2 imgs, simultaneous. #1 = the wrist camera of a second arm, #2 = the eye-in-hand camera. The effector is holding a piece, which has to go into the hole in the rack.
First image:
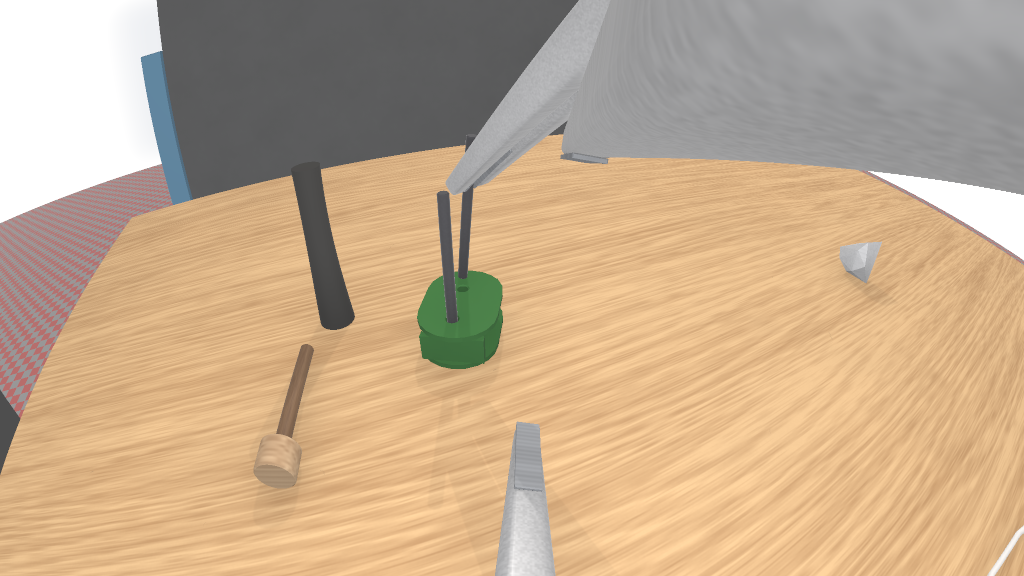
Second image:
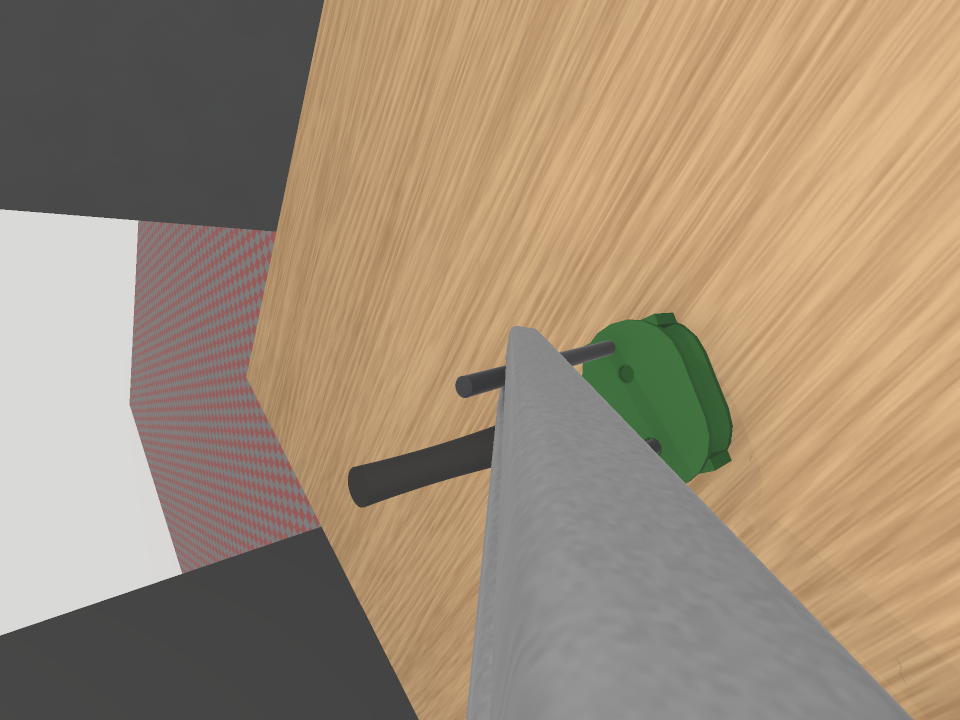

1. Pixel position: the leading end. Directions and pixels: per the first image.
[462, 276]
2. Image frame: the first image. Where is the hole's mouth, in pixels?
[462, 288]
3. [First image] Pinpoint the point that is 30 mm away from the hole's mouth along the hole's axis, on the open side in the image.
[458, 220]
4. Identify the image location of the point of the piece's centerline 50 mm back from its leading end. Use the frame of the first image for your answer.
[469, 166]
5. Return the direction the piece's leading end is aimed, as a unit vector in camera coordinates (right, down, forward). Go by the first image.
[-0.11, 0.77, 0.63]
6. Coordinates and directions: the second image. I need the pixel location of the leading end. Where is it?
[609, 347]
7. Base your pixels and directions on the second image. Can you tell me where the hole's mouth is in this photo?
[624, 374]
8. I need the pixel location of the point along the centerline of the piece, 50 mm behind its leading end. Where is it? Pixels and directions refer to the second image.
[502, 376]
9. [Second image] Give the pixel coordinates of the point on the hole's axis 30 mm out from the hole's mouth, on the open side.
[555, 388]
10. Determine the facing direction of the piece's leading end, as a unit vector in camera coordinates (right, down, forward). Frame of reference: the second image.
[0.62, -0.13, 0.77]
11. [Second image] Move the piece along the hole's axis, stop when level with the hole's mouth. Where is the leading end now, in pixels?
[609, 347]
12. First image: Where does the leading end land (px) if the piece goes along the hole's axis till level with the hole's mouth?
[462, 277]
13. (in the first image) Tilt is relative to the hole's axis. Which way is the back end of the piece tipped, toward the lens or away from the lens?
Toward the lens
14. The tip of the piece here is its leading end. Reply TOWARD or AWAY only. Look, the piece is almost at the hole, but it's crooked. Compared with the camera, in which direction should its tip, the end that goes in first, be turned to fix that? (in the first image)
TOWARD
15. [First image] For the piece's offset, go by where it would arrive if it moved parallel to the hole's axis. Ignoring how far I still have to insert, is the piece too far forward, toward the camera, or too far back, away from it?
It's too far back.
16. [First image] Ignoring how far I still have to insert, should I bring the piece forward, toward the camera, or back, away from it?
I should bring it forward.
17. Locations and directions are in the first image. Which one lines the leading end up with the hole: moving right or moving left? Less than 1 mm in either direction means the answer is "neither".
neither
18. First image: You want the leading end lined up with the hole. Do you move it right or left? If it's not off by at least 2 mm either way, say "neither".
neither
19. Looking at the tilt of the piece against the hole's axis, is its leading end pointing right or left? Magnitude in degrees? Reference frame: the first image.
left, 5°
